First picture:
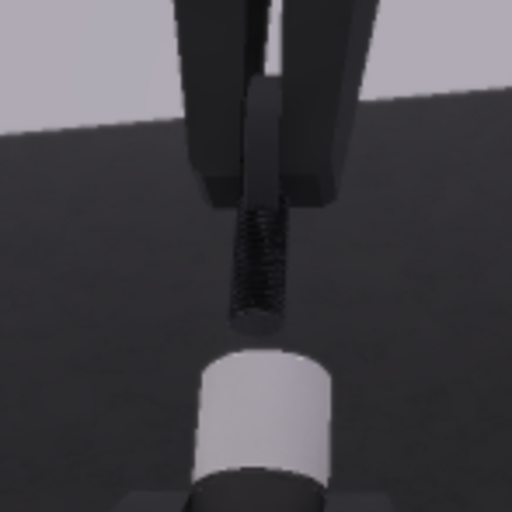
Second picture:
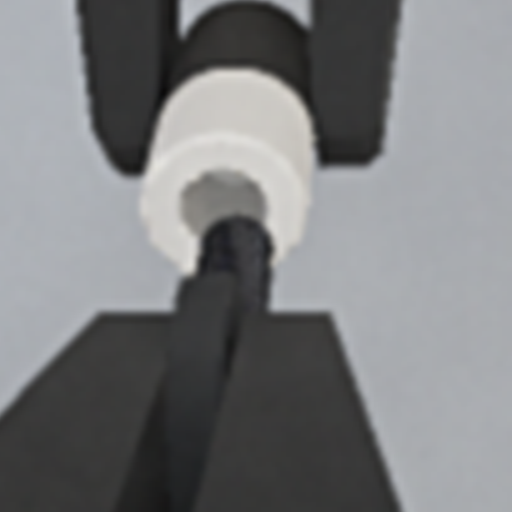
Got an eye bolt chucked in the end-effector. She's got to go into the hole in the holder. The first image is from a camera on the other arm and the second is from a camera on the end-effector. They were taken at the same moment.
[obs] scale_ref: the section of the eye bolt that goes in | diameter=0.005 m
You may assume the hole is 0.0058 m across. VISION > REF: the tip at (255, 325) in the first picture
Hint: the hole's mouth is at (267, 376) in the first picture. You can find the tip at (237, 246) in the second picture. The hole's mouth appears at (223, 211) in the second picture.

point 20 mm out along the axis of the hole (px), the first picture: (278, 180)
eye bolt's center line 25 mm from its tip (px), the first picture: (270, 95)
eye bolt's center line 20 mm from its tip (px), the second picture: (209, 436)
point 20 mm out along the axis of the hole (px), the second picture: (194, 386)
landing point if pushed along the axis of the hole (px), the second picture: (242, 209)
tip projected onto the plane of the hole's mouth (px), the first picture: (252, 375)
